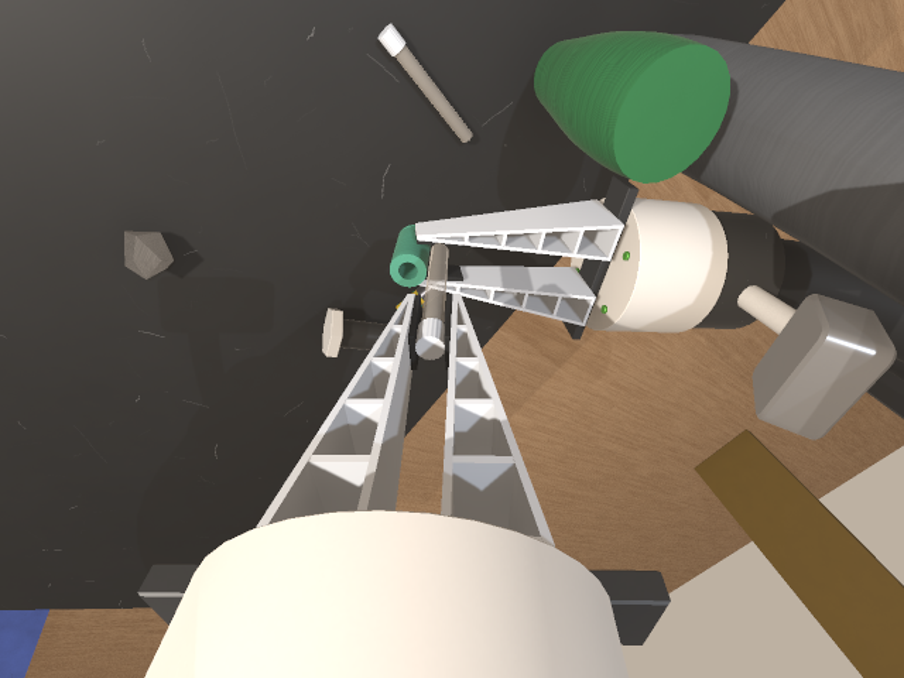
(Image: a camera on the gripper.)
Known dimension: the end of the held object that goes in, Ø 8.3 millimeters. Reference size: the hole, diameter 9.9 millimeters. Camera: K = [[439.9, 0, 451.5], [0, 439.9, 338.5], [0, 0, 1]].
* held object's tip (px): (439, 250)
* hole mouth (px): (408, 271)
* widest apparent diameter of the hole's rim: 20 px
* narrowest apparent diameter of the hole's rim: 17 px
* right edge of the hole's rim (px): (417, 272)
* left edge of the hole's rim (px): (398, 269)
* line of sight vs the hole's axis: 29°
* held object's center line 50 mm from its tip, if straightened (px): (434, 307)
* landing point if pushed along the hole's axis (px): (440, 246)

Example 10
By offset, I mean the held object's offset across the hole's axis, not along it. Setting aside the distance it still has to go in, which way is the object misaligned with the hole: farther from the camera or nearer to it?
Nearer

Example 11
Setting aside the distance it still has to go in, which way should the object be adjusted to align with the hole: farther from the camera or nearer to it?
Farther

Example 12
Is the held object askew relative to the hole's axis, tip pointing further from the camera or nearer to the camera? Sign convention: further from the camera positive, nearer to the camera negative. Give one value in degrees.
0

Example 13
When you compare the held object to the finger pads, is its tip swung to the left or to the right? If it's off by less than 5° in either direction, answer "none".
none
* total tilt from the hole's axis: 0°
